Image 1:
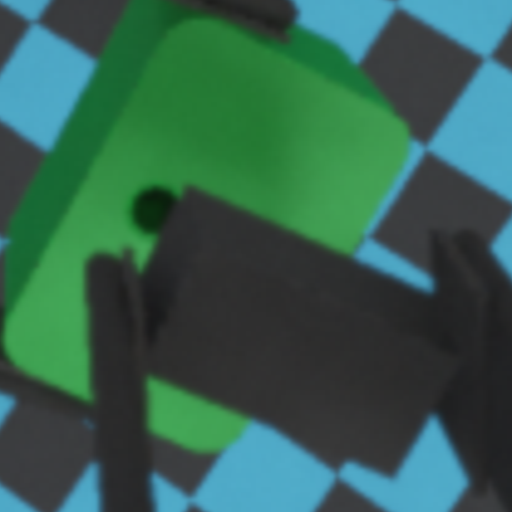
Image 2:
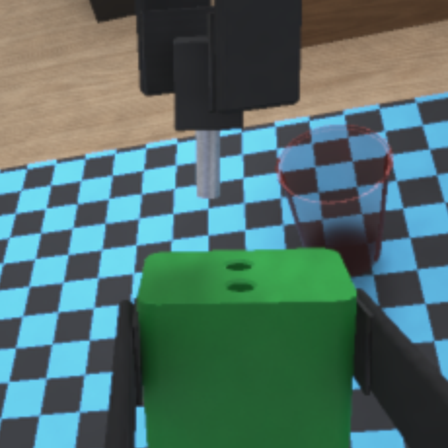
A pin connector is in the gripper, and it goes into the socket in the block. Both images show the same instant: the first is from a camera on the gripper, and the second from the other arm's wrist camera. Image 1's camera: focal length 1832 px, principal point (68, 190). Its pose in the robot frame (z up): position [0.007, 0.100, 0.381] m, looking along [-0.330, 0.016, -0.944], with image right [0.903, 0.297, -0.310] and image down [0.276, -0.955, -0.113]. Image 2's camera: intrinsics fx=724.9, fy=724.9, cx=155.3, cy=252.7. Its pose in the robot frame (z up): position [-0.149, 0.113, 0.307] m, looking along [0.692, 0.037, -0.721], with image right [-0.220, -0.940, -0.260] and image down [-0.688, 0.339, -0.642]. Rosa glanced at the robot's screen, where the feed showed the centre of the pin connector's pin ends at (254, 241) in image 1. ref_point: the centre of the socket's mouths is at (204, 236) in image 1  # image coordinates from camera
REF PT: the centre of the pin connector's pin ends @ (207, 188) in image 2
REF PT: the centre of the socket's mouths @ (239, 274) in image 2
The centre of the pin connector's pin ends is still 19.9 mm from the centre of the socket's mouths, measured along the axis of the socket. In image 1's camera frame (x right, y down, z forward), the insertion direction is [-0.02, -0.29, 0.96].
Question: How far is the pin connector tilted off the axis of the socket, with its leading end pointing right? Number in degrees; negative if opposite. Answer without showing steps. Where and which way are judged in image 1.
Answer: 0

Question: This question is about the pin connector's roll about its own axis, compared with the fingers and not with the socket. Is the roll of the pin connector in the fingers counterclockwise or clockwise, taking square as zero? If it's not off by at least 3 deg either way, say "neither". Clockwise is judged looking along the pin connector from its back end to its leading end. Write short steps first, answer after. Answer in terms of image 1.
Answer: Across its leading end, its midline runs from (244, 260) to (264, 222)
Square in the fingers, that would run from (254, 262) to (253, 220)
So it's rolled about 29° clockwise
So: clockwise

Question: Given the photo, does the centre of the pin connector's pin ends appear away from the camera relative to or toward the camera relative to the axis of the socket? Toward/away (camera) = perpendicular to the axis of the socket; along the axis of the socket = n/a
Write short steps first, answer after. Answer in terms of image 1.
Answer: Image 1: leading end at (254, 241), socket at (204, 236)
Image 2: leading end at (207, 188), socket at (239, 274)
Let g be the gap along the axis, d the offset away from image 1's camera, and s the offset to the right in image 1
s ≈ 4.7 mm
In image 1 it looks 2.0 mm out along the axis: 0.32 g + 0.95 d - 0.03 s = 2.0
In image 2 it looks 18.4 mm out along the axis: 0.93 g + 0.28 d + 0.25 s = 18.4
Solving: g = 19.9 mm, d = -4.4 mm
So: toward
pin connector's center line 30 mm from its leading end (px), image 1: (301, 362)
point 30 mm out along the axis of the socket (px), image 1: (234, 332)
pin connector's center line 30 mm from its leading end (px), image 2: (206, 42)
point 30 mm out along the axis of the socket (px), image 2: (237, 140)
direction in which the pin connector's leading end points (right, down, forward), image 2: [0.03, 0.95, 0.32]
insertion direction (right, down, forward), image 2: [0.05, 0.94, 0.35]
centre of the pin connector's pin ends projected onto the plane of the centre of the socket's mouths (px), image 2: (209, 275)
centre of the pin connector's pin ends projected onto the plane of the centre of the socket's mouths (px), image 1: (232, 185)
